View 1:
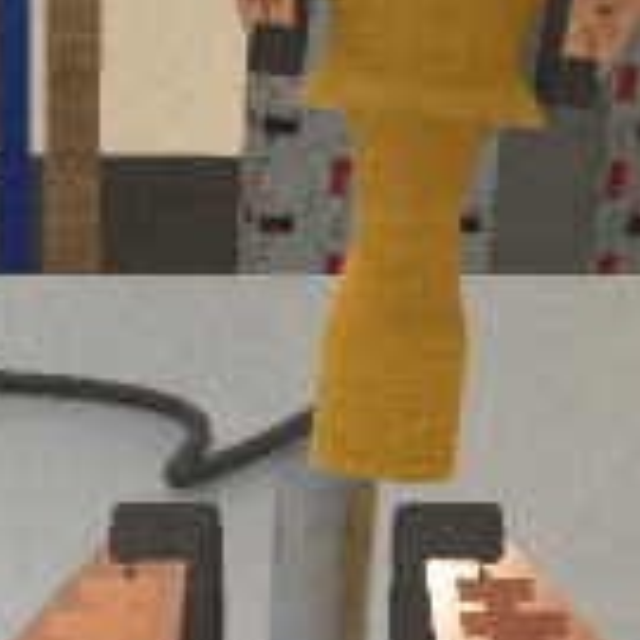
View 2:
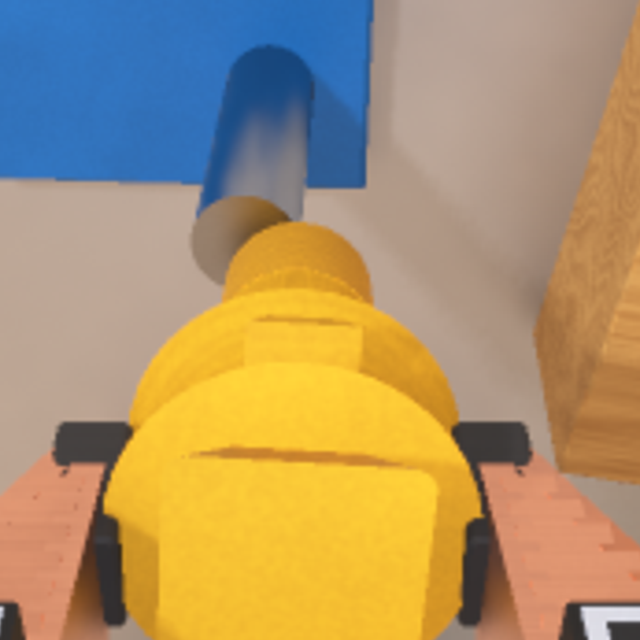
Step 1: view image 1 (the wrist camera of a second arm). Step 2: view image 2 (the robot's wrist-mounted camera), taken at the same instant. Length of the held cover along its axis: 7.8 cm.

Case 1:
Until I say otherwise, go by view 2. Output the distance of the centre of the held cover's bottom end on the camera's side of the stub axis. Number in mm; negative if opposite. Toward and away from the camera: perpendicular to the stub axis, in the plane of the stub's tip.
-4.6
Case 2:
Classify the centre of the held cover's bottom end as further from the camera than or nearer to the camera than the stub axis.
further
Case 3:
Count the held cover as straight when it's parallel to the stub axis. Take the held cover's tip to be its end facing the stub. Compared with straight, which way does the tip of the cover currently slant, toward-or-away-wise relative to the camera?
Away from the camera
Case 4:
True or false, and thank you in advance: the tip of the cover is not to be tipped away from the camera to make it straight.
True
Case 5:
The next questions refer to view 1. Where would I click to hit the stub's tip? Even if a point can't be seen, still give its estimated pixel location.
(327, 471)
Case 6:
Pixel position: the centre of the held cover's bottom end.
(380, 470)
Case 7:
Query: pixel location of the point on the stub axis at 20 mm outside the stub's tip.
(335, 332)
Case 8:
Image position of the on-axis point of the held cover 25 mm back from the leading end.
(400, 284)
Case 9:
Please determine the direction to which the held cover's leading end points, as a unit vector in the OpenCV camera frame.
[-0.09, 0.98, 0.18]
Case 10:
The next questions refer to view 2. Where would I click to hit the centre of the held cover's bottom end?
(298, 293)
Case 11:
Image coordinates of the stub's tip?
(245, 244)
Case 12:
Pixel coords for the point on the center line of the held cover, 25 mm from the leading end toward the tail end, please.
(296, 364)
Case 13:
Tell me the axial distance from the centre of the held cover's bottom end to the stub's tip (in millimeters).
2.8
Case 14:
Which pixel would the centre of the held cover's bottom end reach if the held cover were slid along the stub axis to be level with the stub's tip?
(298, 282)
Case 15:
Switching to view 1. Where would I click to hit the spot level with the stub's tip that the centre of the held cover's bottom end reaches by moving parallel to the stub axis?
(379, 489)
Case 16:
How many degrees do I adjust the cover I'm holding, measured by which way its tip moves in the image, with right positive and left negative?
2°
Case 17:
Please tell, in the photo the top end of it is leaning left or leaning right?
right
